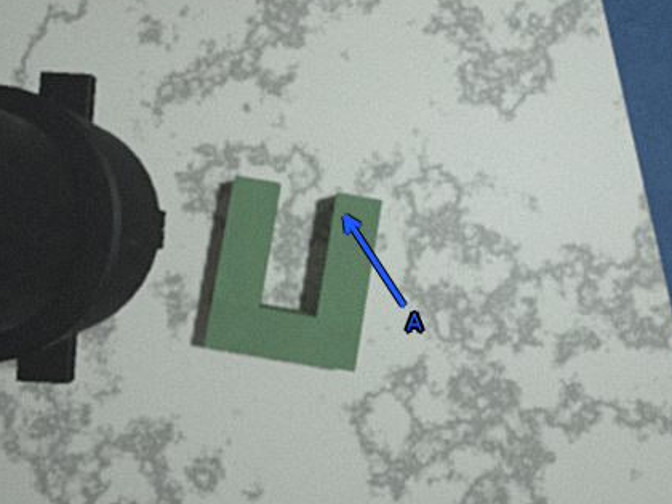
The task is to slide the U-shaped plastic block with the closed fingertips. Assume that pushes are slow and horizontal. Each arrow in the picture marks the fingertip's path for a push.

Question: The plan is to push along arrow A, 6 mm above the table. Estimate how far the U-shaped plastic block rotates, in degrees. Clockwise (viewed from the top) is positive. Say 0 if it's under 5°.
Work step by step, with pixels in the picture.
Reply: The push goes from (403, 304) to (346, 217).
In the picture, it goes mostly up.
The center of mass is at (293, 280).
The push's line passes right of the center of mass.
Pushing up, right of the center of mass, turns it counterclockwise.
Answer: -22
